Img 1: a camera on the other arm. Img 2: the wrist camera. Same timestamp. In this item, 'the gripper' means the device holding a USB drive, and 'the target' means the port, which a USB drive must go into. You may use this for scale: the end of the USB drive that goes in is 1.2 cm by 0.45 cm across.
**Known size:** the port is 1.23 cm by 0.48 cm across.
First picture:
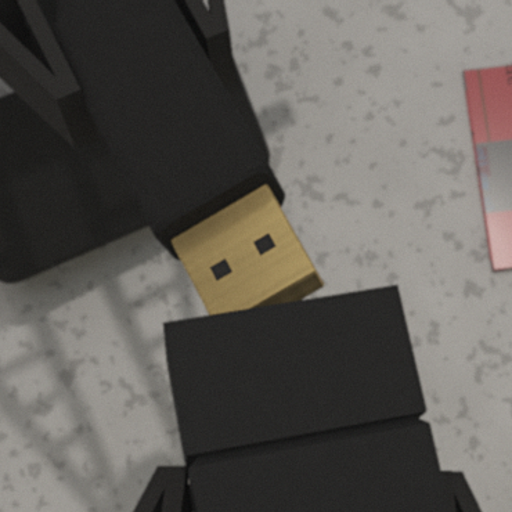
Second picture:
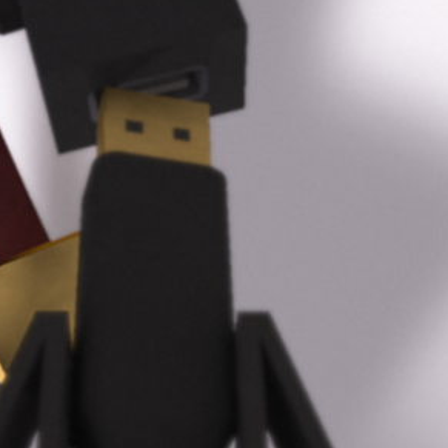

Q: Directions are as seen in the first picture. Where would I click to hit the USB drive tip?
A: (272, 307)

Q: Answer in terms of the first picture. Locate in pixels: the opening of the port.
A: (275, 326)

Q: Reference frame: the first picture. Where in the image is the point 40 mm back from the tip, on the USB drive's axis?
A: (123, 34)

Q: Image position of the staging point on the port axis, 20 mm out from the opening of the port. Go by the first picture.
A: (240, 151)

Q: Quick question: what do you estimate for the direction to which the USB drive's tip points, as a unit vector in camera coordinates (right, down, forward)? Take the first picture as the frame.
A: [0.45, 0.83, -0.33]

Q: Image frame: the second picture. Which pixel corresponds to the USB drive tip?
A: (153, 107)

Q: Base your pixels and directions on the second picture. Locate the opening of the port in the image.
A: (148, 93)

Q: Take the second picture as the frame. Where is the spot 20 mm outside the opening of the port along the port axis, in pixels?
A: (197, 242)

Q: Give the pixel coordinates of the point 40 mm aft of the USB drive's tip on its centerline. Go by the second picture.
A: (152, 420)

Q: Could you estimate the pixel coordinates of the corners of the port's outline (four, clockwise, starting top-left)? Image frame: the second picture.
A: (94, 94), (200, 68), (200, 93), (98, 118)

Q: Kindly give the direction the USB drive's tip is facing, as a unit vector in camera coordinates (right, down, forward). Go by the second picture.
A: [-0.01, -0.77, 0.64]

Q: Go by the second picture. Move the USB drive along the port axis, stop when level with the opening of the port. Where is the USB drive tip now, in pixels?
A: (148, 94)

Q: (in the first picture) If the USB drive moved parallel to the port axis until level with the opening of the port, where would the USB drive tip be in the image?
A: (275, 325)

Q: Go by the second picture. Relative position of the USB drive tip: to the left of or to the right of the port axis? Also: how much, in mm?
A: 0.0 mm

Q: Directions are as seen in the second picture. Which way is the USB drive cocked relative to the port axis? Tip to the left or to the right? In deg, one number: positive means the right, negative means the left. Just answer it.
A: 13

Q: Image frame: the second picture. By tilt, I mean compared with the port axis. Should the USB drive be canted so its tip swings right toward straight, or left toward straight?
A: Left

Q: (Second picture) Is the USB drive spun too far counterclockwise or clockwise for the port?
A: Clockwise

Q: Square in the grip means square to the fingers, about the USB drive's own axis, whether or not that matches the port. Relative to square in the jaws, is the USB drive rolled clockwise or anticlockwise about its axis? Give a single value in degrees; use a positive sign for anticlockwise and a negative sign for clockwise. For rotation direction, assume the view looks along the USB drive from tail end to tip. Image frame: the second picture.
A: -13

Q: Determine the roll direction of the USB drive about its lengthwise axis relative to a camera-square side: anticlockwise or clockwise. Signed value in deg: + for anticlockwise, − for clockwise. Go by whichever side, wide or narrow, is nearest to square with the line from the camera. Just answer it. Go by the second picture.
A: -13

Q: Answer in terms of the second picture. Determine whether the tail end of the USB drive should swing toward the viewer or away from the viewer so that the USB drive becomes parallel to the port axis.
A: Away
